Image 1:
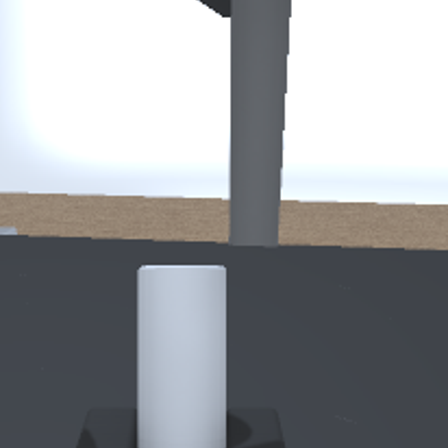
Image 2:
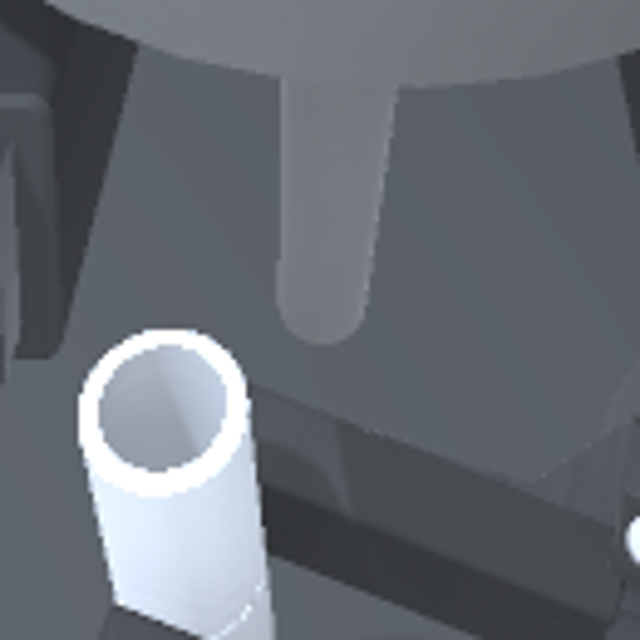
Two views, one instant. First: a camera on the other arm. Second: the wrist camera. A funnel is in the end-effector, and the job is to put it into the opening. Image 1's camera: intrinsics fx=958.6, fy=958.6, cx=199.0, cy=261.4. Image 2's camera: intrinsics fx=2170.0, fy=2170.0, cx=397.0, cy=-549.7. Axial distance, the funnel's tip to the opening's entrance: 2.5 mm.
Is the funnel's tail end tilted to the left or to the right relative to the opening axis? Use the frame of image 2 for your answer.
right

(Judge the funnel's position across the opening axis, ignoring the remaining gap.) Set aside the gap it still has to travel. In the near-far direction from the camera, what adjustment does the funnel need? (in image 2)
Move it nearer the camera.

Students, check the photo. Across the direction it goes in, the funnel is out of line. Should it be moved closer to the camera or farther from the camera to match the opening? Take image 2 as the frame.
Closer

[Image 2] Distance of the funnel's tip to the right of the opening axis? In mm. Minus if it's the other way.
13.2

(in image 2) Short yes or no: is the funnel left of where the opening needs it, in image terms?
No
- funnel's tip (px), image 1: (253, 245)
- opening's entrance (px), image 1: (182, 266)
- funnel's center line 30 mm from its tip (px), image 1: (260, 29)
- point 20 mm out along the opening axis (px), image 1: (182, 133)
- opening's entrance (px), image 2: (162, 407)
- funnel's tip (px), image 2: (322, 303)
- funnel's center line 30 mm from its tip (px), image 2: (339, 77)
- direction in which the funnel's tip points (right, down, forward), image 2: [-0.06, 0.77, 0.63]
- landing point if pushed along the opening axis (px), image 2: (323, 319)
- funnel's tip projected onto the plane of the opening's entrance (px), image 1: (253, 263)
